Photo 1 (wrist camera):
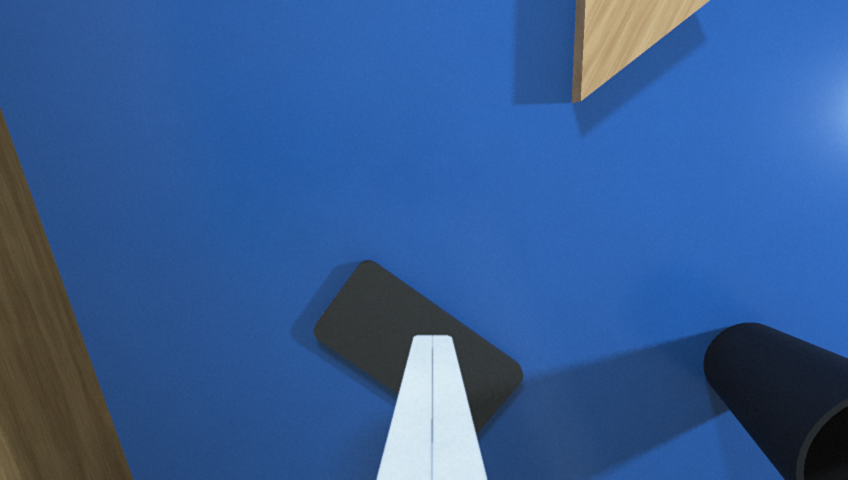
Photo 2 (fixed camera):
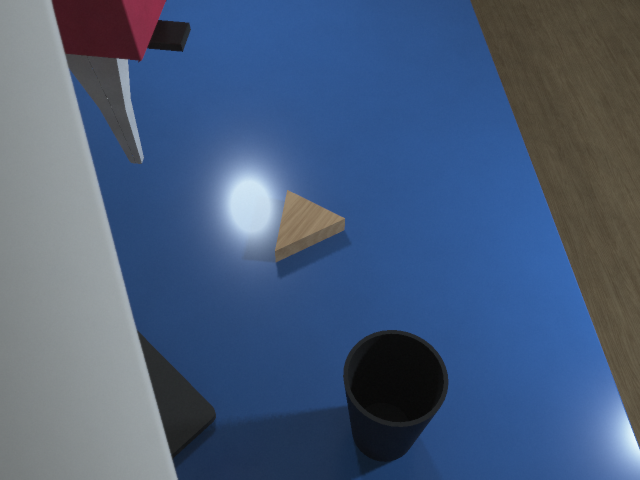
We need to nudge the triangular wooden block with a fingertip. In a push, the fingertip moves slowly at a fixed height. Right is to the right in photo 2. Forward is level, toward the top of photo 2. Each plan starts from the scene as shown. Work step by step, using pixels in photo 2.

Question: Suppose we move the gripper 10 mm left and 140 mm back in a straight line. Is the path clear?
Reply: Path of the gripper's tip: [137, 161] to [82, 319]
Height above the table: 211 mm to 211 mm
Nothing is in the way.
Answer: Yes

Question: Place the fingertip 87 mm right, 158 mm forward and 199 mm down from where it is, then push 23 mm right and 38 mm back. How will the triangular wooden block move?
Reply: Center of mass: [302, 224]
Path: [273, 186] to [292, 211]
Looking along the push, its line passes 1 mm right of the center of mass.
The fingertip meets that side 52° from head-on, so it slides along it, and the force ends up left of the center of mass.
That turns it clockwise.
Answer: It slides, and turns clockwise by about 15° (seen from above).

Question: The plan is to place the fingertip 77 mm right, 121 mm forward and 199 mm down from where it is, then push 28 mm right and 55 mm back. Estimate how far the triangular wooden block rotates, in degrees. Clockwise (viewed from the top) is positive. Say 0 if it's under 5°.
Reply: Center of mass: [302, 224]
Path: [262, 210] to [286, 249]
Looking along the push, its line passes 31 mm right of the center of mass.
Pushing on the right turns it counterclockwise.
Answer: -18

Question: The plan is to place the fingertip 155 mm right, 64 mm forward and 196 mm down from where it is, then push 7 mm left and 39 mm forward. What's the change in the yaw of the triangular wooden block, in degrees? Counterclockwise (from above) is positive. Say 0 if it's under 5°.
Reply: Center of mass: [302, 224]
Path: [333, 250] to [326, 221]
Looking along the push, its line passes 26 mm right of the center of mass.
Pushing on the right turns it counterclockwise.
Answer: 20
